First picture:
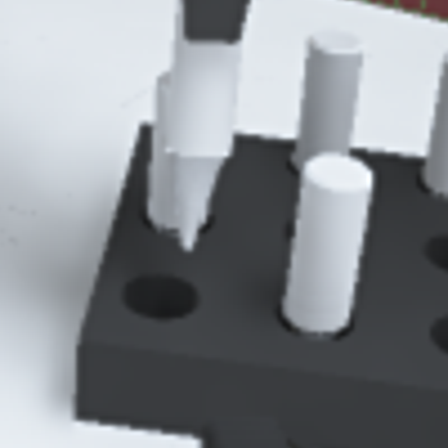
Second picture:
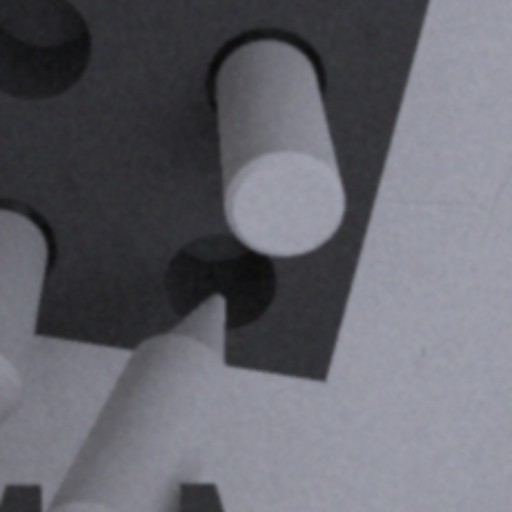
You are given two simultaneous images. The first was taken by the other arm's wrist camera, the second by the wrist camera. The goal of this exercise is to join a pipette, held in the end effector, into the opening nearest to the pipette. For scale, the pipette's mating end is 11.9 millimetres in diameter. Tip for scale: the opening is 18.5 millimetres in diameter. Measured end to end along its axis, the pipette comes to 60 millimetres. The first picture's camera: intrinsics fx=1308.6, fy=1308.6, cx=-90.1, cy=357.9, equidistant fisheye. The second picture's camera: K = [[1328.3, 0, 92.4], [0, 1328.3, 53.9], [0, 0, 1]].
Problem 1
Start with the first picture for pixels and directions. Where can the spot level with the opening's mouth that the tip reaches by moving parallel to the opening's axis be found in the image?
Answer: (182, 294)
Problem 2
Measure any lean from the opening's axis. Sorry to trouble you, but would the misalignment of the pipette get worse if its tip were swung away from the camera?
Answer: No
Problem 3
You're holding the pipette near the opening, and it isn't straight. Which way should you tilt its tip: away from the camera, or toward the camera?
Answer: away
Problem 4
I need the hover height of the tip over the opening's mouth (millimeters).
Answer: 13.2 mm
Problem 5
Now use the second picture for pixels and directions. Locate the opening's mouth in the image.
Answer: (220, 283)
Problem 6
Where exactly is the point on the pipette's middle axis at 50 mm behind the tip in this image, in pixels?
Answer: (121, 506)
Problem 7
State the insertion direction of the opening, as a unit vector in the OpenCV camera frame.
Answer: [0.06, -0.39, 0.92]
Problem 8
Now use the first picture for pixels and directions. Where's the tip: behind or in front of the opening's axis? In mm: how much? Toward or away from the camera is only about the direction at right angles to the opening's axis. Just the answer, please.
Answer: Behind, 1.6 mm
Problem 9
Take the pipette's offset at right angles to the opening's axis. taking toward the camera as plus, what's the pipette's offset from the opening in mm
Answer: -1.6 mm
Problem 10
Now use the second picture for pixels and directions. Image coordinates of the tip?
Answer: (217, 301)
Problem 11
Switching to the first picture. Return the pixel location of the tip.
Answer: (186, 246)
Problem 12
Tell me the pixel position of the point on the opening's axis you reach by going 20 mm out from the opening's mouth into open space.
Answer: (166, 222)
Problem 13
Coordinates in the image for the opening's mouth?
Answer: (160, 296)
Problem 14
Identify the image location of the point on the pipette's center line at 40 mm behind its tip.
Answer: (205, 72)
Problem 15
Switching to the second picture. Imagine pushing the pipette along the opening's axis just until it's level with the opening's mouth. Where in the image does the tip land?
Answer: (214, 255)
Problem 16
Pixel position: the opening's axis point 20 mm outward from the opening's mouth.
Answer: (224, 356)
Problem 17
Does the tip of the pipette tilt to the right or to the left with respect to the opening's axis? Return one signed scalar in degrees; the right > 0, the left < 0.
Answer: 15
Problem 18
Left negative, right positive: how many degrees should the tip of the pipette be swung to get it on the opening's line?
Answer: -15°
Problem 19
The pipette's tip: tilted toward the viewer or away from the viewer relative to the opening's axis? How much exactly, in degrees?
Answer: Away, 4 degrees
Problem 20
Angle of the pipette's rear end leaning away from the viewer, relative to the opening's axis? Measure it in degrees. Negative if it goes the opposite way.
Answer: -4
